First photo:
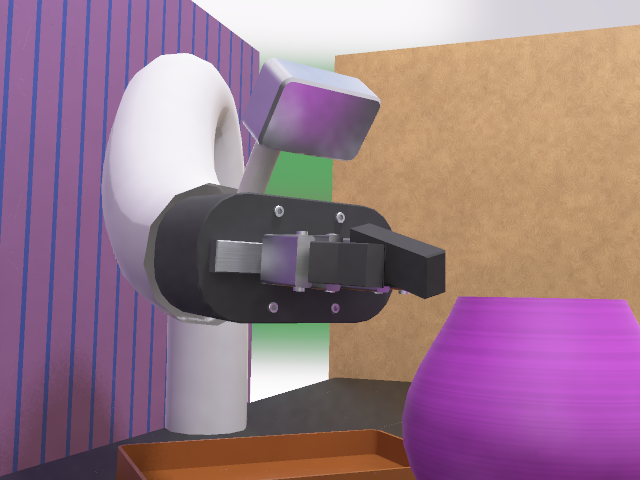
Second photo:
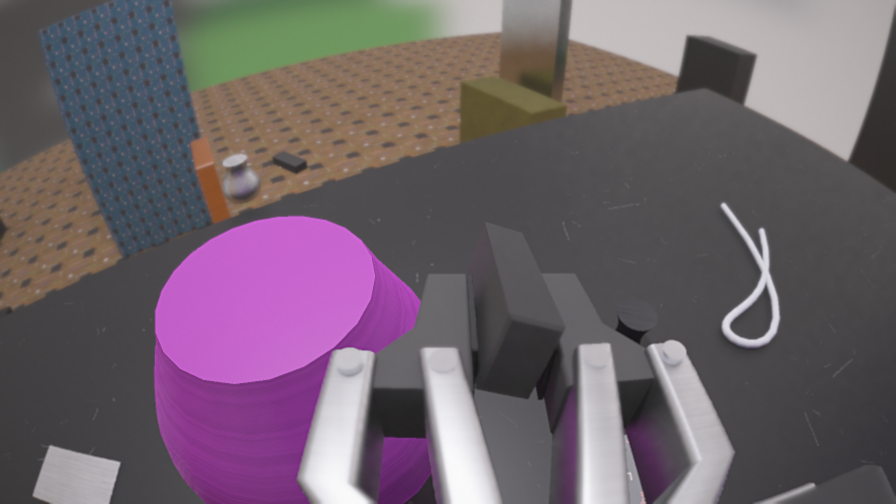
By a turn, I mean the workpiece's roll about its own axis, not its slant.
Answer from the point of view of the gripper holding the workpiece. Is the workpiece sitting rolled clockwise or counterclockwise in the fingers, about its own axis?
Clockwise
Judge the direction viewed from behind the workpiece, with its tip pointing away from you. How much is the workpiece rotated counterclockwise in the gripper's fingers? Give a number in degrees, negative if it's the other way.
-17
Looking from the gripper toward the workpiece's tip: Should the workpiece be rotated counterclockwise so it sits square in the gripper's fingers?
Yes
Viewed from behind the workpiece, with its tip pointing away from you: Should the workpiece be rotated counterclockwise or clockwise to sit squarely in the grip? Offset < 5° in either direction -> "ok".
Counterclockwise
